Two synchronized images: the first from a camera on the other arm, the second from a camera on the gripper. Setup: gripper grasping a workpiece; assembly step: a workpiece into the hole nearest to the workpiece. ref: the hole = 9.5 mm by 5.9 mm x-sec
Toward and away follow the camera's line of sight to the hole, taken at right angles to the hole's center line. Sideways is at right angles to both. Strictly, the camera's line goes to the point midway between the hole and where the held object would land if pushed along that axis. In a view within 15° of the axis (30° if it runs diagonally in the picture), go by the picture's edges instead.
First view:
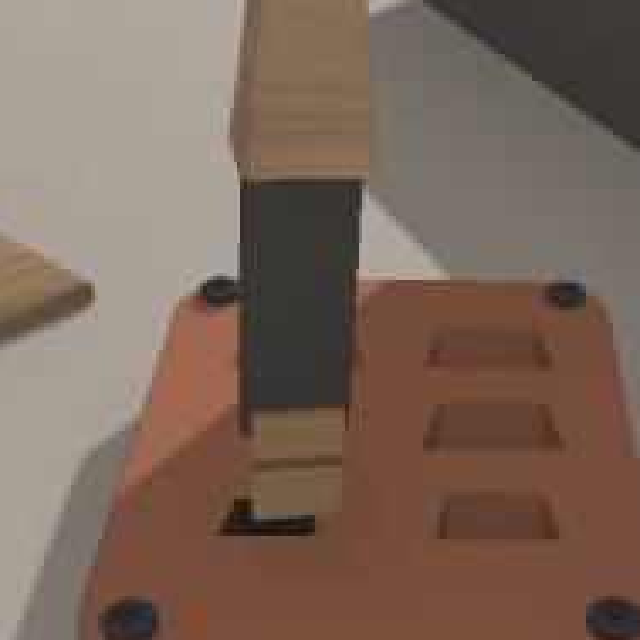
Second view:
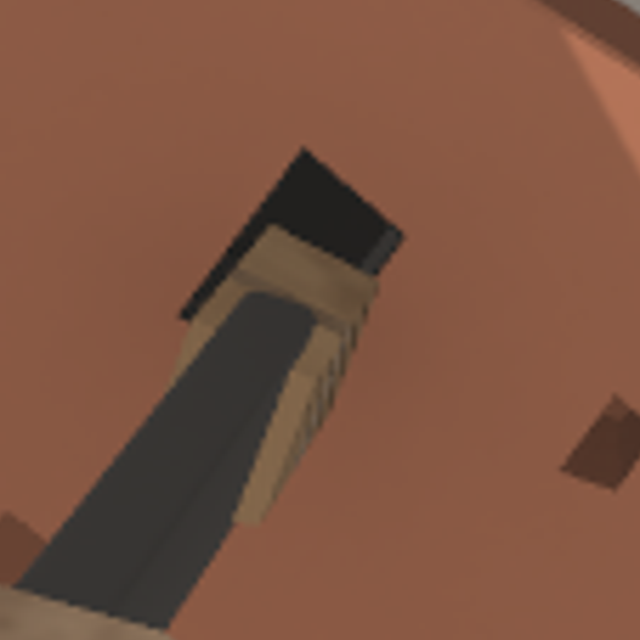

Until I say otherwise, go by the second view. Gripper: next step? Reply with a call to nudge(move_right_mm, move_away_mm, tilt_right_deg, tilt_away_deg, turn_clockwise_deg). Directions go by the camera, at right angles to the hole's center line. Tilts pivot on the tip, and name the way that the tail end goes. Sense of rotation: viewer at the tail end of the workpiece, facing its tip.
nudge(-1.2, -2.3, 4, -5, 15)
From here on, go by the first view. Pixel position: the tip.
[291, 501]
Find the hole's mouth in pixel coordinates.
[270, 516]
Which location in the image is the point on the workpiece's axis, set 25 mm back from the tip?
[298, 298]
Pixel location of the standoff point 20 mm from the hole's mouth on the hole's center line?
[254, 350]
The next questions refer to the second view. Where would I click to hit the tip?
[302, 321]
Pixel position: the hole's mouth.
[299, 266]
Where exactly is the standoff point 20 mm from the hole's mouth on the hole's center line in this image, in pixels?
[223, 409]
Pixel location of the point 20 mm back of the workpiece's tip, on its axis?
[175, 500]
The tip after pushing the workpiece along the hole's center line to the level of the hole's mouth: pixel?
[304, 317]
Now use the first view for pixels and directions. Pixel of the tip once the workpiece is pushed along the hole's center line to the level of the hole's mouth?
[291, 506]
